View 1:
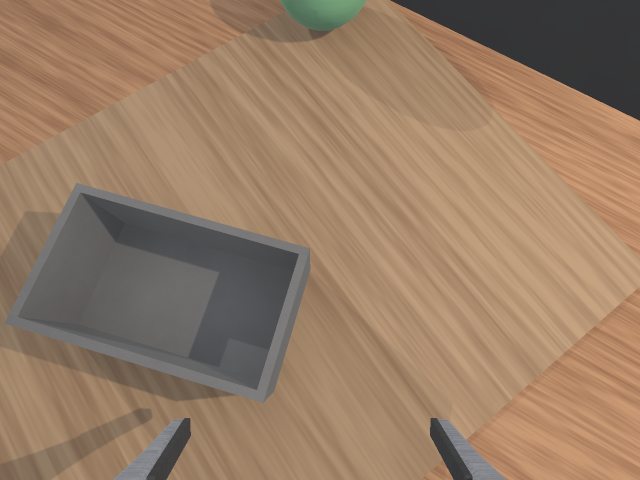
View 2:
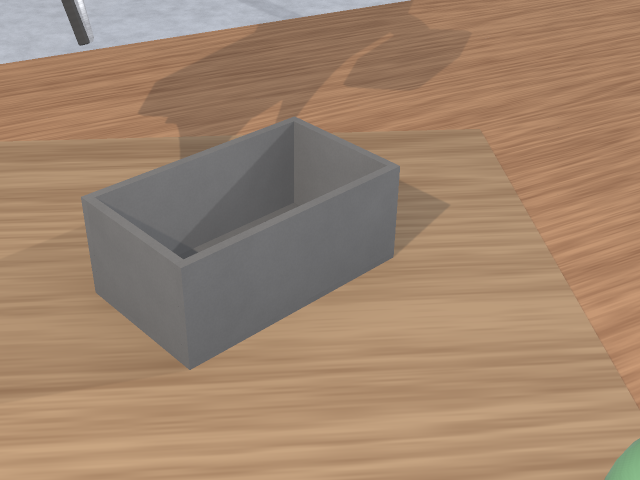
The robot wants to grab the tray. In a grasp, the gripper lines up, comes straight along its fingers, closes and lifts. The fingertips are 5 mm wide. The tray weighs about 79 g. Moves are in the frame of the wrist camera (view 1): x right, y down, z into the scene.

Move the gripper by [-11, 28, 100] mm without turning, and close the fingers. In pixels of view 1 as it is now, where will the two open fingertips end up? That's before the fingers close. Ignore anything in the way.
[234, 385] and [352, 386]

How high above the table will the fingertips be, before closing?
4 mm

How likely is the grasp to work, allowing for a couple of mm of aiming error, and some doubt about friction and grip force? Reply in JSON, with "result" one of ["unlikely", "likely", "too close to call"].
{"result": "unlikely"}

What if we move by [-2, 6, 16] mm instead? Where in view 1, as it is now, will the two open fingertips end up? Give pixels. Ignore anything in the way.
[204, 418] and [409, 418]

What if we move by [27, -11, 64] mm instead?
[304, 326] and [449, 326]

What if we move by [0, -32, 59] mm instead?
[239, 279] and [388, 280]

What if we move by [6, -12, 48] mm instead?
[249, 334] and [409, 335]

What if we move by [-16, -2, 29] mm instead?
[173, 377] and [358, 377]

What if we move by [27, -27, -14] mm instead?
[290, 338] and [567, 339]

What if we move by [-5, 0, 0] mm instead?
[172, 426] and [411, 426]
